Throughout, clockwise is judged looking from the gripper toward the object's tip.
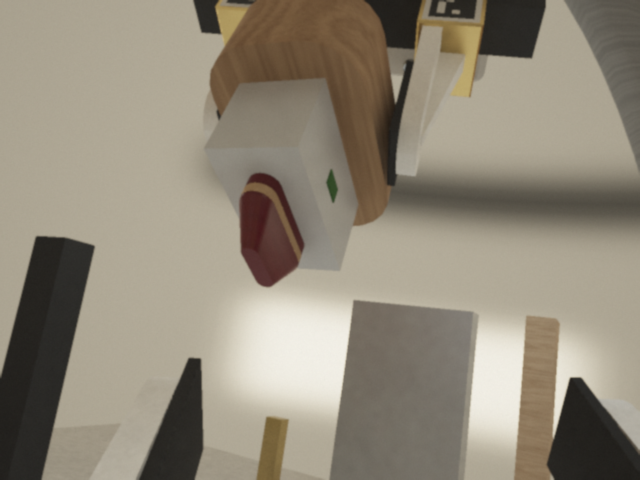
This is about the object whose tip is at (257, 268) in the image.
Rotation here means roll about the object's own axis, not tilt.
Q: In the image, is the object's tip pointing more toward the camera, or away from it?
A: toward
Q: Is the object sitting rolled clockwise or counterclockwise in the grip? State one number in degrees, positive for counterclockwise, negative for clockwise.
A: -10
